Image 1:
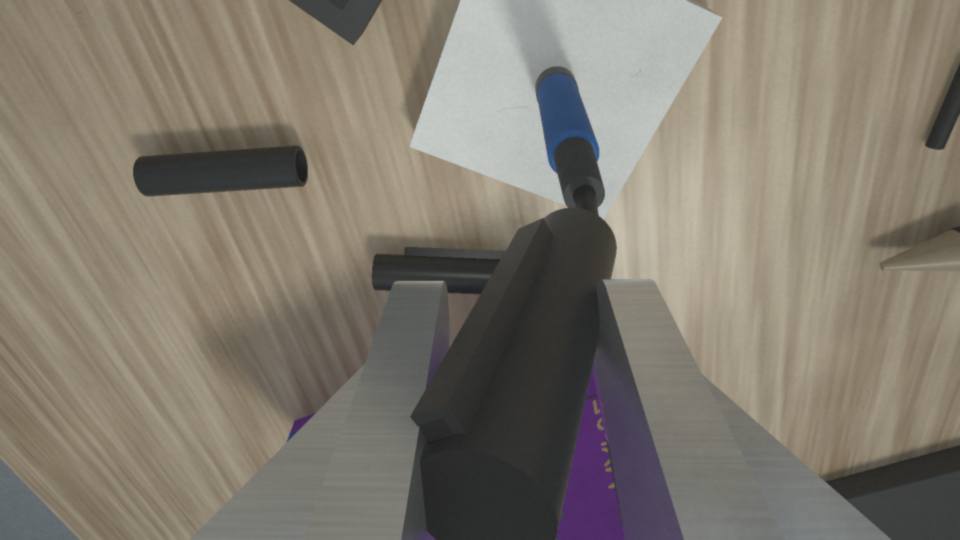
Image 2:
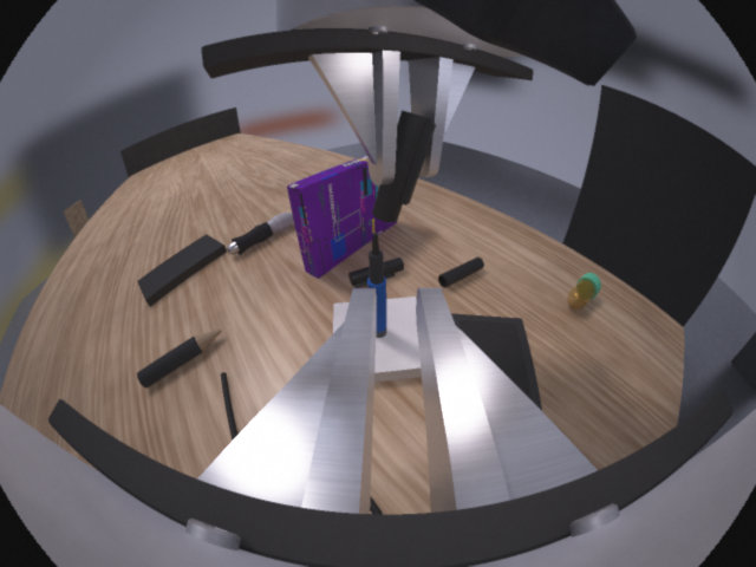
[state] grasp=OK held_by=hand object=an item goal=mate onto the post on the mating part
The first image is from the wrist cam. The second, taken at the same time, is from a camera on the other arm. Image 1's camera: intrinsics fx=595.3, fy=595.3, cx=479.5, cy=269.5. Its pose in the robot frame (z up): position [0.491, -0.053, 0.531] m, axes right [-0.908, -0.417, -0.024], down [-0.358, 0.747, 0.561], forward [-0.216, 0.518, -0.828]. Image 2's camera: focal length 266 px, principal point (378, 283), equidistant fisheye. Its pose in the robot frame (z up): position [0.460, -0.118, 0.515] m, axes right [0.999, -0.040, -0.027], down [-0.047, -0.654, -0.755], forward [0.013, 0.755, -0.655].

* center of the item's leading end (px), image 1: (574, 245)
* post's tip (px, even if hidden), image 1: (592, 227)
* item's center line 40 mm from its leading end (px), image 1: (488, 484)
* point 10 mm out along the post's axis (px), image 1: (603, 267)
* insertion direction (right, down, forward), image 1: [0.02, -0.56, 0.83]
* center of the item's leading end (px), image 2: (384, 216)
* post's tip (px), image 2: (375, 233)
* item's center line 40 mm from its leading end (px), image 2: (414, 120)
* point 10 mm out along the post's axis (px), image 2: (374, 212)
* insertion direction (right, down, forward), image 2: [0.03, 0.76, 0.66]
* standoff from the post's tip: 0.8 cm
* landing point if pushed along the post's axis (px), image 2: (385, 233)
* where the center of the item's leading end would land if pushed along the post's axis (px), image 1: (568, 214)
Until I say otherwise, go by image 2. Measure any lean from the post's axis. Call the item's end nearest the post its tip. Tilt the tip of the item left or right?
Right
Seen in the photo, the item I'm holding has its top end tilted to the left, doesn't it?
No
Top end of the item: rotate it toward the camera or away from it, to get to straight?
Toward
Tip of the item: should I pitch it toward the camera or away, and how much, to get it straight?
Away, 2°
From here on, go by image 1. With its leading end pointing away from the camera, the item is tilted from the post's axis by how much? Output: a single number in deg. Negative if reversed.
10
